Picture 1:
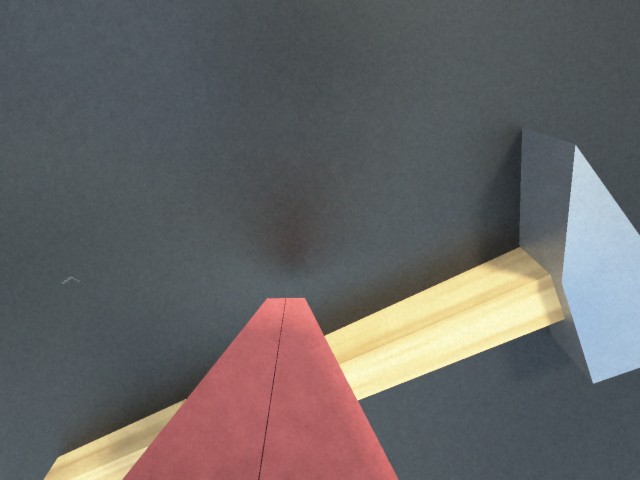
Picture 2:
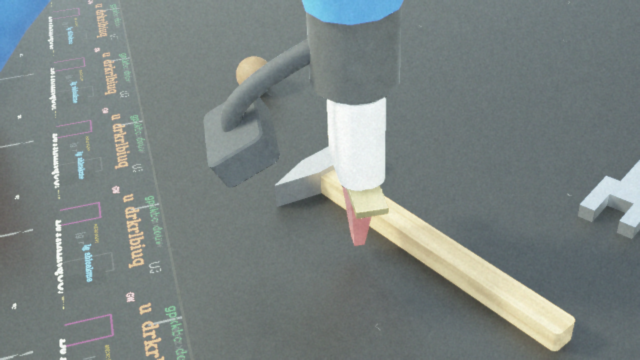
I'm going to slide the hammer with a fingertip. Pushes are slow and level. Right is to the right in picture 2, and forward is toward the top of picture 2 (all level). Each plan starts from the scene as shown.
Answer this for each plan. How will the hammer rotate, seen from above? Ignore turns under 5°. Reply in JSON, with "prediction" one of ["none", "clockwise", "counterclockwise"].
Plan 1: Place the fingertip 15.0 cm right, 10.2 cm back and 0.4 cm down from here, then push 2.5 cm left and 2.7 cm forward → {"prediction": "none"}
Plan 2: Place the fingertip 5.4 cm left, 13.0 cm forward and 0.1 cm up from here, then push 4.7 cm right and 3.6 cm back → {"prediction": "clockwise"}
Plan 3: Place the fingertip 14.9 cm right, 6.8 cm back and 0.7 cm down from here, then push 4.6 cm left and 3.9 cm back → {"prediction": "clockwise"}
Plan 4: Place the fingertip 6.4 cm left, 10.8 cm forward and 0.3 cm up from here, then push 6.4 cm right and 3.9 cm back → {"prediction": "none"}
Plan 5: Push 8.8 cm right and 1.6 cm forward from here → {"prediction": "counterclockwise"}
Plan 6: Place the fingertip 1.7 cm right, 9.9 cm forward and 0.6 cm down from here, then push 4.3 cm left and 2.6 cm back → {"prediction": "counterclockwise"}
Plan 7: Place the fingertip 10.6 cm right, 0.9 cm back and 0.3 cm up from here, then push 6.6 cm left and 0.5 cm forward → {"prediction": "clockwise"}
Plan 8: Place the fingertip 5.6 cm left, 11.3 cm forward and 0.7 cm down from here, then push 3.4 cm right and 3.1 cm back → {"prediction": "none"}
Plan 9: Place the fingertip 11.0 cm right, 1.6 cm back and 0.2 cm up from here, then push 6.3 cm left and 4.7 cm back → {"prediction": "clockwise"}
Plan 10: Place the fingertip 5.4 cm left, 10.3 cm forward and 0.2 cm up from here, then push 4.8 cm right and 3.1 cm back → {"prediction": "none"}
